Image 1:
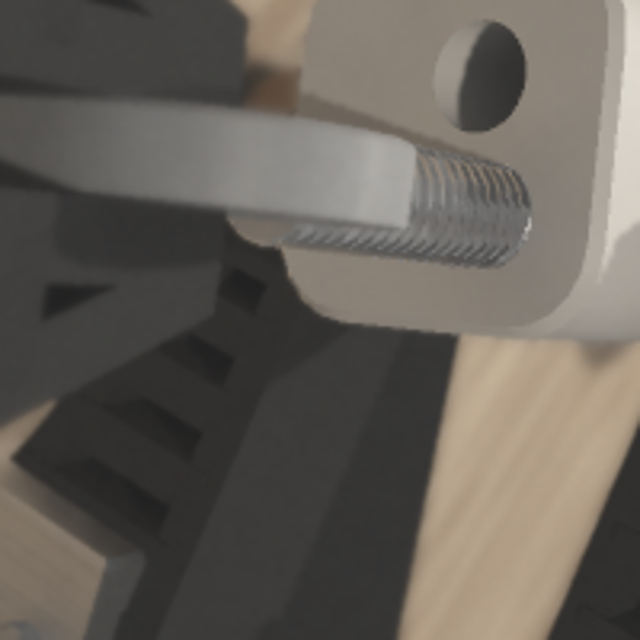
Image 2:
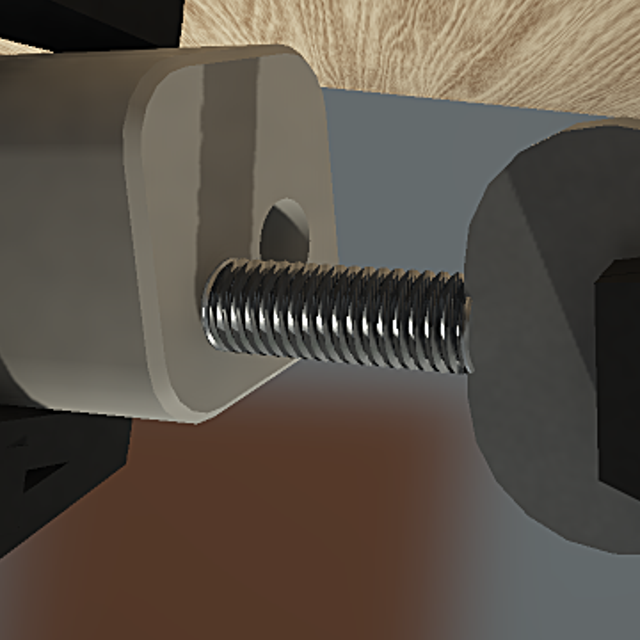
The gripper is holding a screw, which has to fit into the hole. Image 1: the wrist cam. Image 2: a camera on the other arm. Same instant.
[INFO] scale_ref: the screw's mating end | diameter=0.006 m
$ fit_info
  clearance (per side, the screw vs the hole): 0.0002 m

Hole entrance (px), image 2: (285,244)
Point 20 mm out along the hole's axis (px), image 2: (562,253)
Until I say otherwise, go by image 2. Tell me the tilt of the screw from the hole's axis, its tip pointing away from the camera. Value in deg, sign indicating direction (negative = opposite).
-2
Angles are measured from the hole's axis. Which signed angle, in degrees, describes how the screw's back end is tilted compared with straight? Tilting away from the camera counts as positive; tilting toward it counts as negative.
+2°
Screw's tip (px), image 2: (226,304)
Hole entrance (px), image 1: (479,76)
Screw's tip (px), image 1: (489,215)
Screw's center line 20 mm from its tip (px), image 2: (531,329)
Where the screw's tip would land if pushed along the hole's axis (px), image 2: (223,303)
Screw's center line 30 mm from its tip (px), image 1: (40,145)
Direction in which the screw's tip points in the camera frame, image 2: [-0.96, -0.03, 0.29]
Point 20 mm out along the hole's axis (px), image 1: (205,15)
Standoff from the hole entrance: 0 mm
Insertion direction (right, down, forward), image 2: [-0.95, 0.00, 0.32]
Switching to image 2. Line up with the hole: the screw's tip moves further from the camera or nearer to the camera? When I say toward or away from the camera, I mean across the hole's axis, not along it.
Further
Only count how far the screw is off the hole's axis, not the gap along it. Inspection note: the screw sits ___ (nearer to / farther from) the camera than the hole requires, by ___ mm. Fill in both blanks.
Nearer to, 7 mm
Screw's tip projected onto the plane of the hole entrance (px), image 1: (492,216)
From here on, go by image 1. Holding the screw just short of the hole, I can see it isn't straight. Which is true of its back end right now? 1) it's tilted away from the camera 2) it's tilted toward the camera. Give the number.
2
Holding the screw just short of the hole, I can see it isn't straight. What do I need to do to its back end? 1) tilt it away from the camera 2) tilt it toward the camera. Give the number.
1
